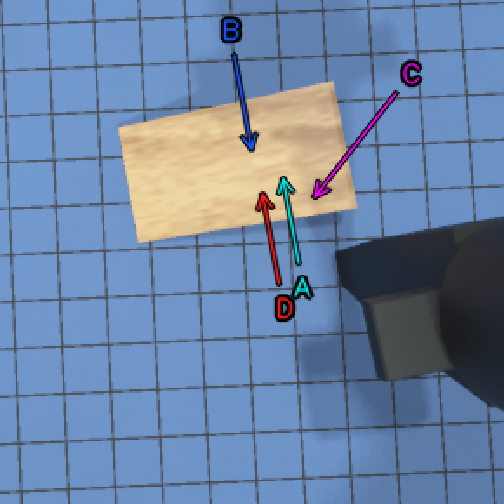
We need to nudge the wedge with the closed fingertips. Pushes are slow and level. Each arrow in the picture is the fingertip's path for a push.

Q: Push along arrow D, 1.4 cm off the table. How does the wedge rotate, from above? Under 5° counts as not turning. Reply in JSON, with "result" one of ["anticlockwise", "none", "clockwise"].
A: {"result": "none"}
